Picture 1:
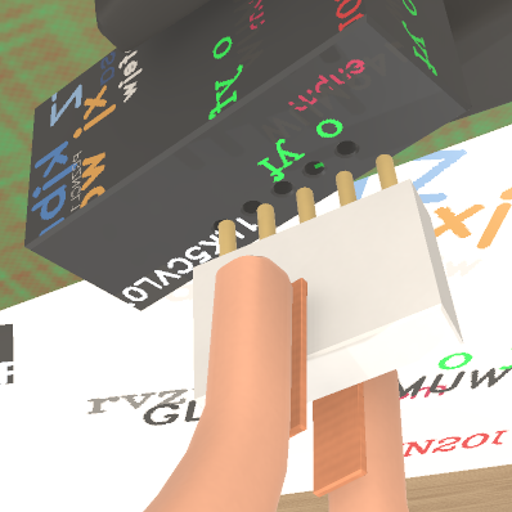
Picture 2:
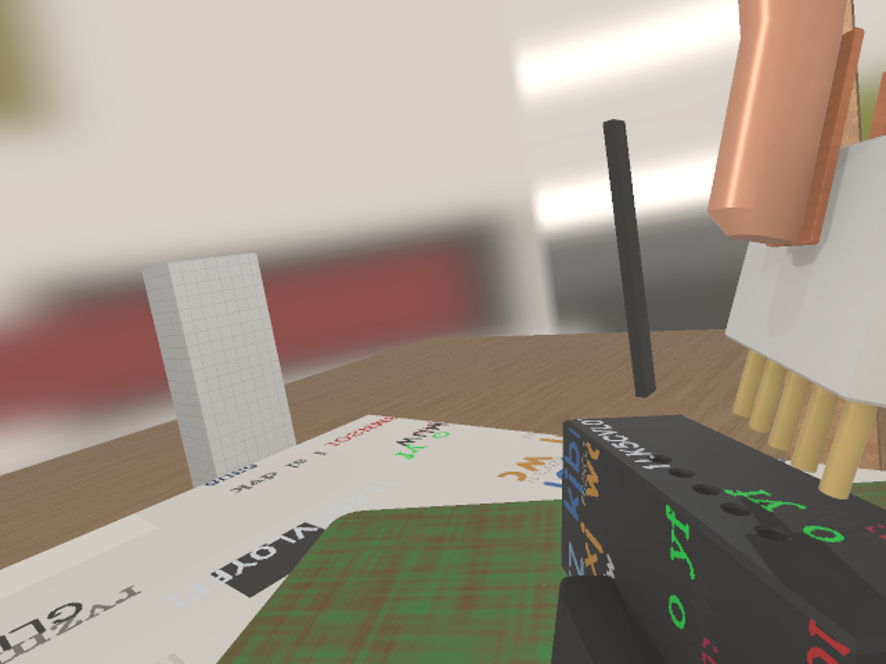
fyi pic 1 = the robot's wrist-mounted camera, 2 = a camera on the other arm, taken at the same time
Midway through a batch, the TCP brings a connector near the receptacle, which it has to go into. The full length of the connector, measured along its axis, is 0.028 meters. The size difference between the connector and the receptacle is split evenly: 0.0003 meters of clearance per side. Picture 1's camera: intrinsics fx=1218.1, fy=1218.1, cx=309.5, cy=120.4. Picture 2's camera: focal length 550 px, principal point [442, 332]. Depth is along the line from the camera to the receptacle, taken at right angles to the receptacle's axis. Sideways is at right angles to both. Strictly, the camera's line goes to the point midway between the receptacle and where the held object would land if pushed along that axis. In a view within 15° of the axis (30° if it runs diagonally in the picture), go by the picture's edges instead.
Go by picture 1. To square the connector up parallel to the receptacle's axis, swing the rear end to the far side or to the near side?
Far side
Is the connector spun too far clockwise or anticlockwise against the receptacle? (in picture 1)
clockwise
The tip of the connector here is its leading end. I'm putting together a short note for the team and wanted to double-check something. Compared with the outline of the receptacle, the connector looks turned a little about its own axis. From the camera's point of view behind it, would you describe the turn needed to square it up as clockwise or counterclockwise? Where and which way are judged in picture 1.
Counterclockwise
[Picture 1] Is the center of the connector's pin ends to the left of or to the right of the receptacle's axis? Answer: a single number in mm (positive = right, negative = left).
2.5
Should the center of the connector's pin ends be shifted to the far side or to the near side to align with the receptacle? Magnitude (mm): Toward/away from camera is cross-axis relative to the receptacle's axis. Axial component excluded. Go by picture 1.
6.4 mm to the far side
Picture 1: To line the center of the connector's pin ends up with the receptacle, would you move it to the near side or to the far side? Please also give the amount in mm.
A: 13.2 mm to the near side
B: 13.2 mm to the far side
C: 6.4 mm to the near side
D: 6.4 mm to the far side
D
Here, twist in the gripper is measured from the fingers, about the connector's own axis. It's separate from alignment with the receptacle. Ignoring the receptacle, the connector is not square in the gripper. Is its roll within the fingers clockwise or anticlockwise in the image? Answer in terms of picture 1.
Clockwise
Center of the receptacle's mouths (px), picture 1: [283, 189]
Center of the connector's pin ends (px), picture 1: [304, 194]
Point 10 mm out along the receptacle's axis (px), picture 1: [290, 253]
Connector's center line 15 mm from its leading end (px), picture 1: [316, 281]
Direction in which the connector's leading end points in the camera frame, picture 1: [-0.09, -0.57, 0.82]
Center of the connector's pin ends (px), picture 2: [778, 446]
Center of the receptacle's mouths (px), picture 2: [706, 489]
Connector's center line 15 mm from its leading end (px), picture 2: [822, 299]
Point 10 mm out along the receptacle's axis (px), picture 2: [710, 401]
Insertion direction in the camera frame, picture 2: [0.01, 0.99, 0.11]
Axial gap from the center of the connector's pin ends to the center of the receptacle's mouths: 6.6 mm
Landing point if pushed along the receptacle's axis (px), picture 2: [775, 509]
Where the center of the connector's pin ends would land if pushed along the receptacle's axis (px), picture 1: [299, 152]
